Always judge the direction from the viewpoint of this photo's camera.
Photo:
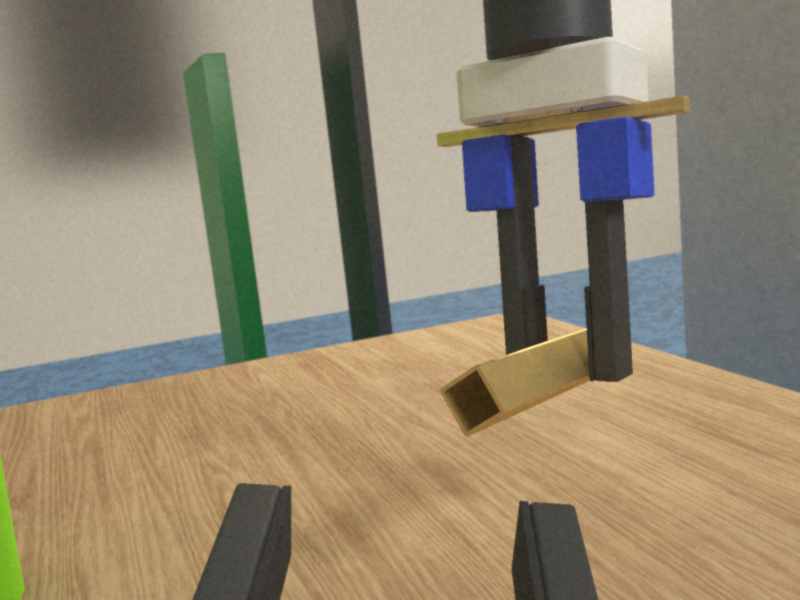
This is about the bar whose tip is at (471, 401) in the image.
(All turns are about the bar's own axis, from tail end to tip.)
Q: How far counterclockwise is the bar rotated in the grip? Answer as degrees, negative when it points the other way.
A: 30.4
